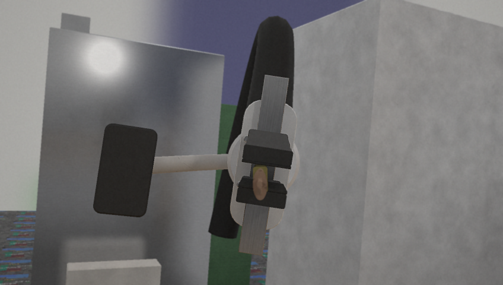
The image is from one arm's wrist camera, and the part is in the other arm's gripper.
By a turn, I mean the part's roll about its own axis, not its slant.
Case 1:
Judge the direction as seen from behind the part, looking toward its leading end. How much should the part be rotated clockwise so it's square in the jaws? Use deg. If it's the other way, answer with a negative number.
-10

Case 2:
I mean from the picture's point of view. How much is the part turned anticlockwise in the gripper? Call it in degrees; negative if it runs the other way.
10
